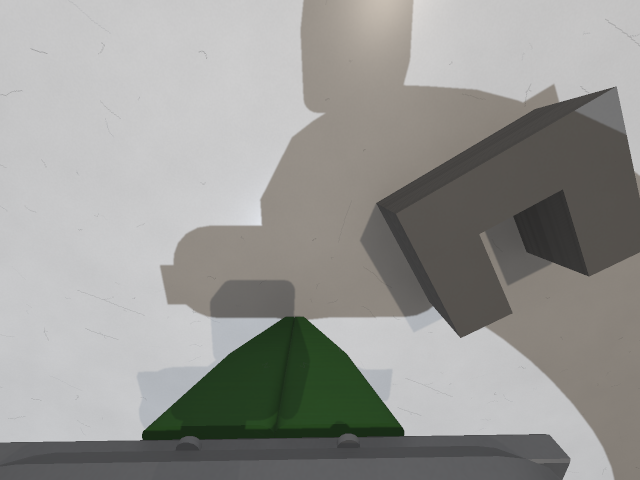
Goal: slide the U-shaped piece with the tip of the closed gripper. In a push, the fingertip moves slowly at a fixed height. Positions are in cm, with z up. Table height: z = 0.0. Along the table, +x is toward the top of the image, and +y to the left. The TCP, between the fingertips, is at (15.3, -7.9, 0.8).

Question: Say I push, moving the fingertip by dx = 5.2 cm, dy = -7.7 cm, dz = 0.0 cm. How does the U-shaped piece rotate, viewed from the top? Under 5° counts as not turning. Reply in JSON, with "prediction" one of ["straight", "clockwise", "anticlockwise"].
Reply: {"prediction": "straight"}

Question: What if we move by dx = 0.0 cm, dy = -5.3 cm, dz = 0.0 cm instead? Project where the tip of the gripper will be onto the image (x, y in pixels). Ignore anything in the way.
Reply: (404, 323)

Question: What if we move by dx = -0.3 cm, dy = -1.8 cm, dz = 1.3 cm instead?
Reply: (335, 348)

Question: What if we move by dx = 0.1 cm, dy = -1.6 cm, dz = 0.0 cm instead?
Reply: (327, 323)
